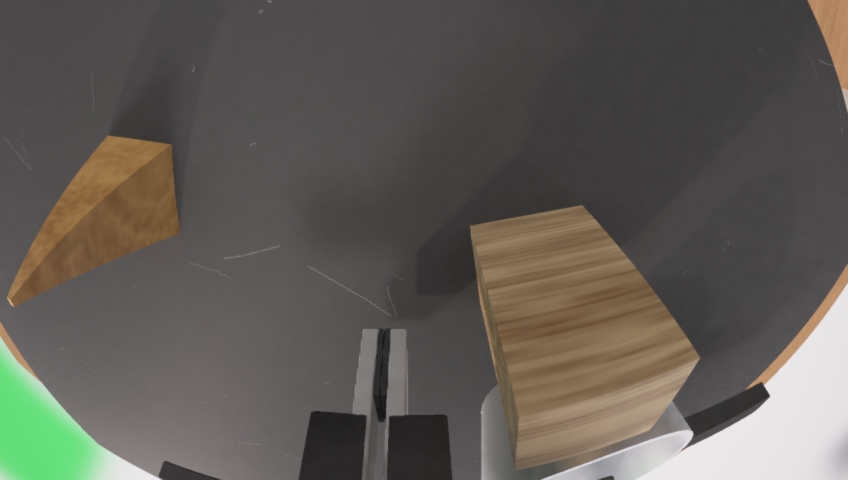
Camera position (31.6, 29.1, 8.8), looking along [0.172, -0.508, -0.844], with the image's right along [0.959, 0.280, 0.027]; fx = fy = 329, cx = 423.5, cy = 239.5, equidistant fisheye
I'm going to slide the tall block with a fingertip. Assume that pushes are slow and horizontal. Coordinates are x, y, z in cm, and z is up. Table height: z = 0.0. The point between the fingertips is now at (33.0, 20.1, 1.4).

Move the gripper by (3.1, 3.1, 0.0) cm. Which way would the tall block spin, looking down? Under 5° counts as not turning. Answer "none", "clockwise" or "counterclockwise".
none

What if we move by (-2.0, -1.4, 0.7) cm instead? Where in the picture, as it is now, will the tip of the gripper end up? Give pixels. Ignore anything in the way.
(322, 373)

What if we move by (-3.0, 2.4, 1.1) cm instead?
(294, 300)
